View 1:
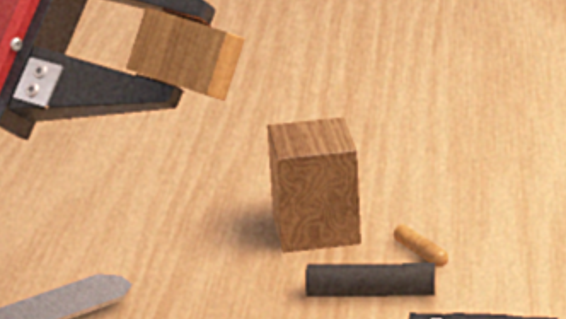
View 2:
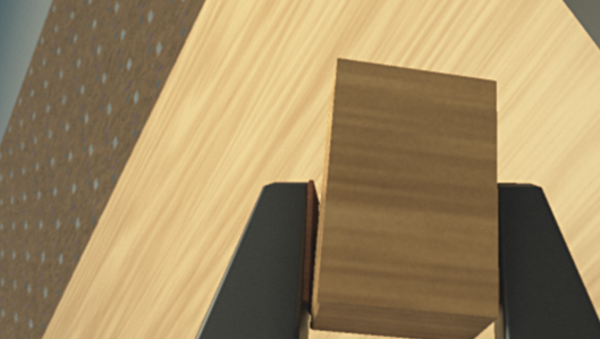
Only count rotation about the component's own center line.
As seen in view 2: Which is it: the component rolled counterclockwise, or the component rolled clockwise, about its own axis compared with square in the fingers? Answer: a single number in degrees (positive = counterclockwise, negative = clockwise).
-11
